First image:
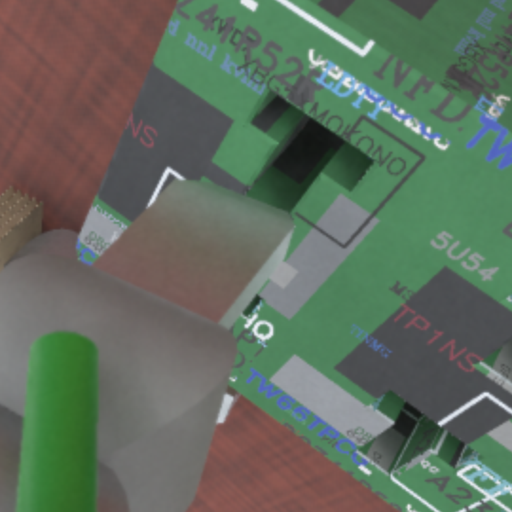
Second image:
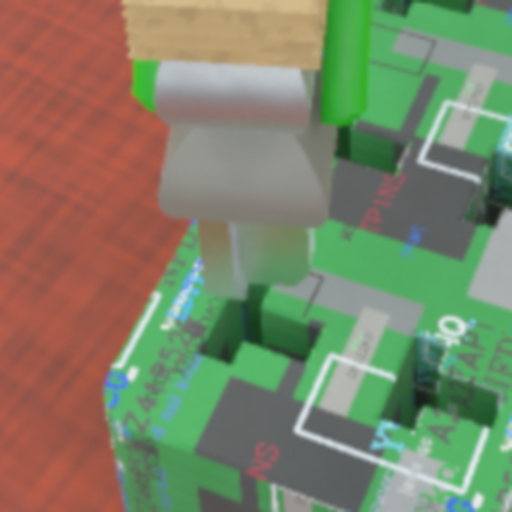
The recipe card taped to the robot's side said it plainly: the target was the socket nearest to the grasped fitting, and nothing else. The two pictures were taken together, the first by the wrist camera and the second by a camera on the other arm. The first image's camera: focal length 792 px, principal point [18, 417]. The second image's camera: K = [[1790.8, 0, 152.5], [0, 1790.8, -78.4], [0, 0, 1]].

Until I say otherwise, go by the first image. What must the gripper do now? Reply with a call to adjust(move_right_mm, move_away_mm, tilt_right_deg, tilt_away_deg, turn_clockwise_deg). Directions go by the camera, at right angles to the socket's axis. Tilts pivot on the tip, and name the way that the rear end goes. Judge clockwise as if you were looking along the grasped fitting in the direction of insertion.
adjust(0.0, 0.0, 0, 0, 17)
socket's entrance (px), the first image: [288, 172]
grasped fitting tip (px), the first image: [239, 230]
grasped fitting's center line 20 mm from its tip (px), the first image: [161, 322]
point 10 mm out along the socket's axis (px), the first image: [256, 210]
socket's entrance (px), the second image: [266, 328]
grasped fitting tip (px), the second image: [262, 273]
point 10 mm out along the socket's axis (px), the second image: [264, 291]
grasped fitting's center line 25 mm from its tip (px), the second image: [255, 171]
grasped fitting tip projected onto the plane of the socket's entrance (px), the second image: [266, 328]
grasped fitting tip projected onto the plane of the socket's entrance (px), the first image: [288, 172]

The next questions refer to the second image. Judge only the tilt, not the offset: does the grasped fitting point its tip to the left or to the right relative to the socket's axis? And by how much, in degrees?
0°
